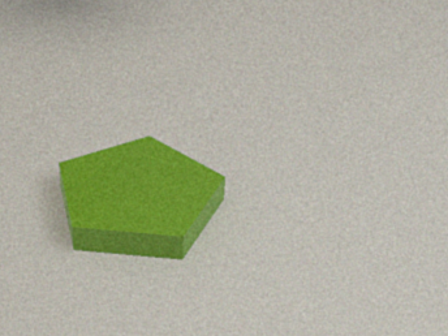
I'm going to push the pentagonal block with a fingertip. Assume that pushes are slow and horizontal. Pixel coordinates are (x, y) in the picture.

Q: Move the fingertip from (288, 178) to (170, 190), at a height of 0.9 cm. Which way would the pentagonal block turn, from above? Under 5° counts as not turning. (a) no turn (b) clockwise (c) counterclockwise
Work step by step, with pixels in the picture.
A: In the picture, it goes mostly left.
The center of mass is at (138, 197).
The push's line passes through the center of mass.
Pushing left, through the center of mass, slides it with almost no turn.
Answer: a
